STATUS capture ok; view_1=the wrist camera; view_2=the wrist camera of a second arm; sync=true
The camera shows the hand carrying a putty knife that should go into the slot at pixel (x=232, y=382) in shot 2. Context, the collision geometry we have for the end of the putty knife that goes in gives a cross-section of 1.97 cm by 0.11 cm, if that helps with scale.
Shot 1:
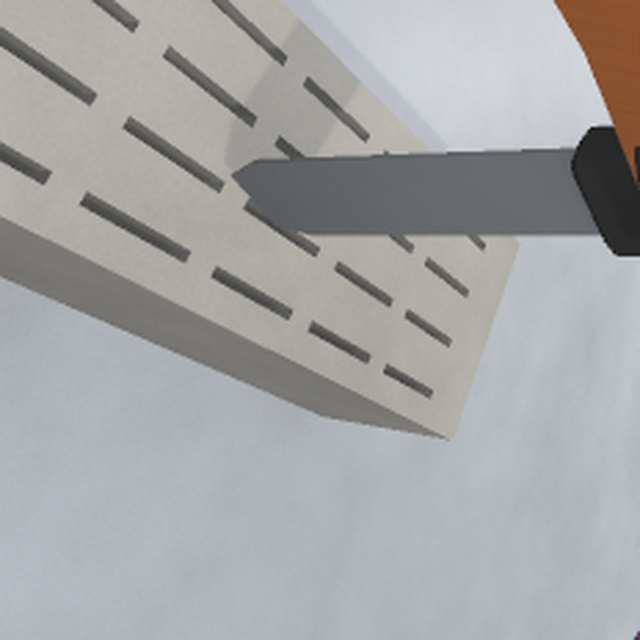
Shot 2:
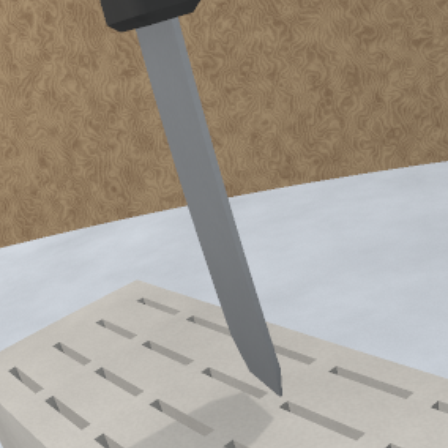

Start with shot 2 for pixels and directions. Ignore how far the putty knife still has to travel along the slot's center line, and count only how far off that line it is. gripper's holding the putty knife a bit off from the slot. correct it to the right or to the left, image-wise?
to the left
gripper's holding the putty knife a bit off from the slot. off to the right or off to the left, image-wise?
to the right
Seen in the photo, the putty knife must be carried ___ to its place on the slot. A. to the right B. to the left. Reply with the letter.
B
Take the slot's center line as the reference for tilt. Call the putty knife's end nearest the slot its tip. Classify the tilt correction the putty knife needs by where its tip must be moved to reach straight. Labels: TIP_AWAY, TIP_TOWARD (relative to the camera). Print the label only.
TIP_TOWARD
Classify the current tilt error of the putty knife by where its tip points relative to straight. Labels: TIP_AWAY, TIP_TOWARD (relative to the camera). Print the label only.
TIP_AWAY
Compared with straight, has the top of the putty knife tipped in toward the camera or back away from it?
It has tipped 2 degrees in toward the camera.
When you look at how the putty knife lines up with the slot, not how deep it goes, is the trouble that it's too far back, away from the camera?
No
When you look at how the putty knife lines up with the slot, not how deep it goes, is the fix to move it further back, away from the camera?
Yes
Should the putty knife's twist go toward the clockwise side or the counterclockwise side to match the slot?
counterclockwise
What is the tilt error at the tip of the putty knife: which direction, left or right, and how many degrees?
Right, 4°
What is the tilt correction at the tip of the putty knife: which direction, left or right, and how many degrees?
Left, 4°
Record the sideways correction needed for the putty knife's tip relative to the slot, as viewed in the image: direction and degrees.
Left, 4°
